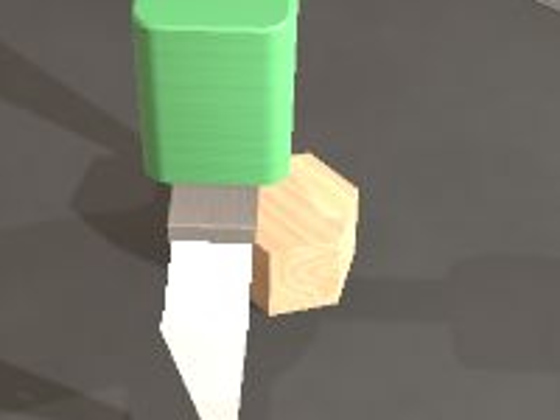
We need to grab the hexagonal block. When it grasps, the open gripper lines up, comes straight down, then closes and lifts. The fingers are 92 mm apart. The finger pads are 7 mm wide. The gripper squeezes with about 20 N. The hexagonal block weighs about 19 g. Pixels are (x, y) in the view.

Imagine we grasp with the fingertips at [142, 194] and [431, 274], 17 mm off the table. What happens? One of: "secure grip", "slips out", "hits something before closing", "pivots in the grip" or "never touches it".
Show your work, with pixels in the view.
Way in: clear.
The fingers overlap it by 12 mm from their tips.
Width at the pads: 36 mm
Once gripped, the pads press on it head-on.
Weight: about 19 g
Center of mass: [289, 233], 3 mm horizontally from the middle of where it's gripped
The pads can hold that.
Answer: secure grip
